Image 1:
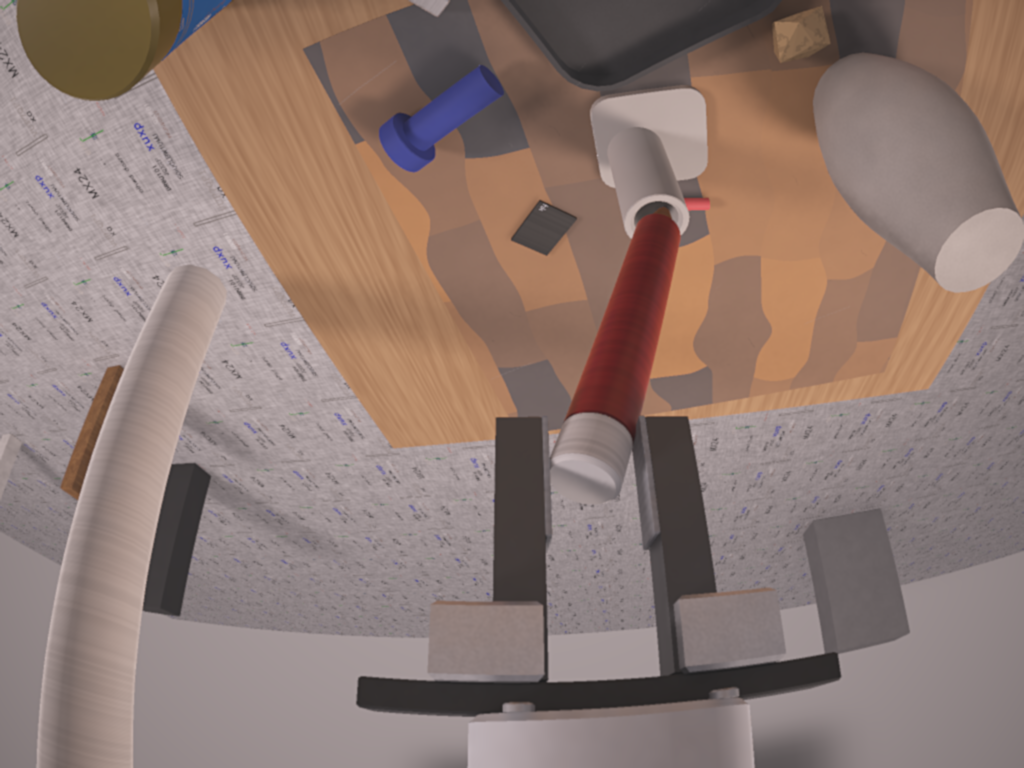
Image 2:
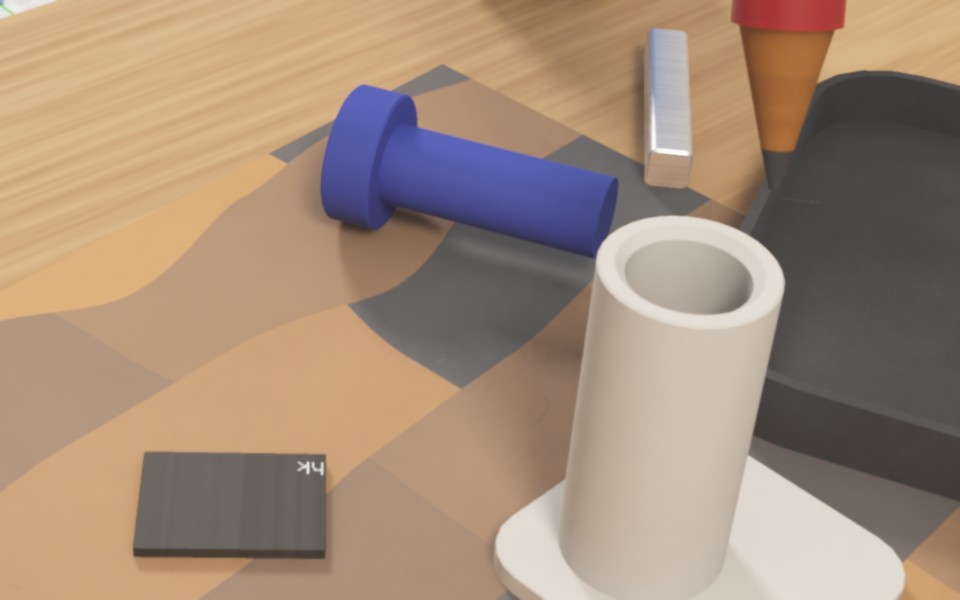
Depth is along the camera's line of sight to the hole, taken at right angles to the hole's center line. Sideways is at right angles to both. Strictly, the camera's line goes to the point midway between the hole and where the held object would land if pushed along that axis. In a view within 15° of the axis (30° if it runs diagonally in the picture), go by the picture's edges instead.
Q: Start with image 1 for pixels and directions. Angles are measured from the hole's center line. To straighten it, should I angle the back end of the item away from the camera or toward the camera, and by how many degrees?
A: Away from the camera, 17 degrees

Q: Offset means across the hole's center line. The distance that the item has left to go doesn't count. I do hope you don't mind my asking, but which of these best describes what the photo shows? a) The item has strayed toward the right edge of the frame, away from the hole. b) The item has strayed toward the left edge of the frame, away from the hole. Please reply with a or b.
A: a

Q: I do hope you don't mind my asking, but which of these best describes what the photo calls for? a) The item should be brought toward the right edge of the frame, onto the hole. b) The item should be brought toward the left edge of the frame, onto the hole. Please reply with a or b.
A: b

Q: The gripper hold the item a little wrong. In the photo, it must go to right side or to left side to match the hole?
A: Left side

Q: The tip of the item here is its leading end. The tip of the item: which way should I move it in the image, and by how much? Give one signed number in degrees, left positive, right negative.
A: 14°

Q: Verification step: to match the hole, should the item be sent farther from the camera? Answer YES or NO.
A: YES
